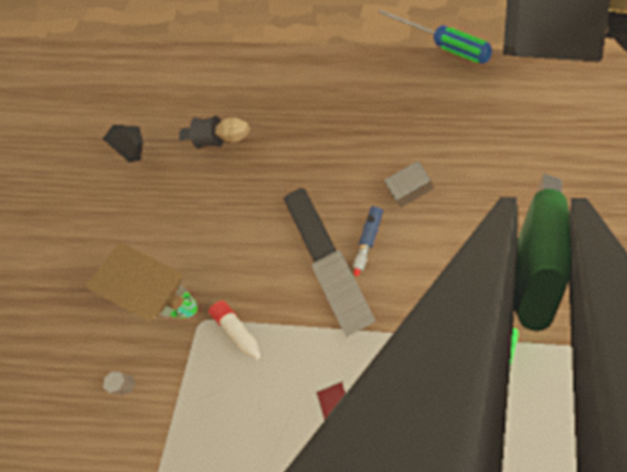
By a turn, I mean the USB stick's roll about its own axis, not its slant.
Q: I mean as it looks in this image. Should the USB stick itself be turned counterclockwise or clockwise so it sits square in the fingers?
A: counterclockwise
